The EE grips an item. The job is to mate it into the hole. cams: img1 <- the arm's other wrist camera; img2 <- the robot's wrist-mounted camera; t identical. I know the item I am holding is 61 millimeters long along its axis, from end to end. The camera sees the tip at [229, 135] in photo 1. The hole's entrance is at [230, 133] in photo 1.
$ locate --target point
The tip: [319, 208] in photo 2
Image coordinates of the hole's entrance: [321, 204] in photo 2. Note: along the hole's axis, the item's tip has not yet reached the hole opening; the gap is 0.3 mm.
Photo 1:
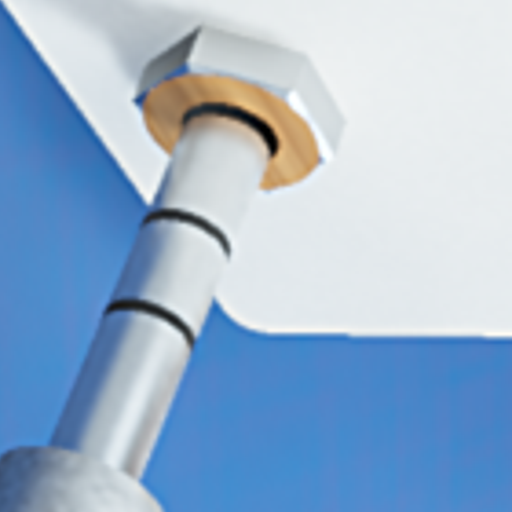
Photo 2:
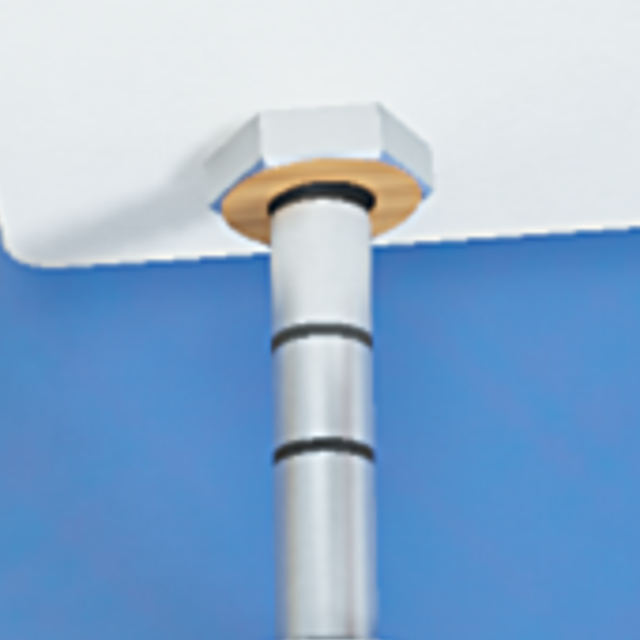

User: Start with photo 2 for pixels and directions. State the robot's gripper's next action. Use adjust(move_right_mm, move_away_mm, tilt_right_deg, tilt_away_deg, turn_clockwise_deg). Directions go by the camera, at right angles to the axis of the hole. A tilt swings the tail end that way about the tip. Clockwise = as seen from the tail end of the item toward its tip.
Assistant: adjust(0.1, 0.0, 3, 0, 0)
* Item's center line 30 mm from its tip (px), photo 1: [79, 497]
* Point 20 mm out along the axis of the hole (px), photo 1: [140, 377]
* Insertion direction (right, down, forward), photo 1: [0.35, -0.88, 0.33]
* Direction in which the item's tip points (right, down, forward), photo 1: [0.37, -0.85, 0.38]
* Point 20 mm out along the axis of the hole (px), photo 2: [344, 503]
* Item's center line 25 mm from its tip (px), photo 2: [325, 585]
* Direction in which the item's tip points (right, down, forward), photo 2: [-0.01, -0.98, 0.20]
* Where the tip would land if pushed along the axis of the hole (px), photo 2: [319, 204]
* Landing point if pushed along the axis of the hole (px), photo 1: [230, 132]
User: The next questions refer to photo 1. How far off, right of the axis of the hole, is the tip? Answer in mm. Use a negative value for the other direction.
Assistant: -0.1
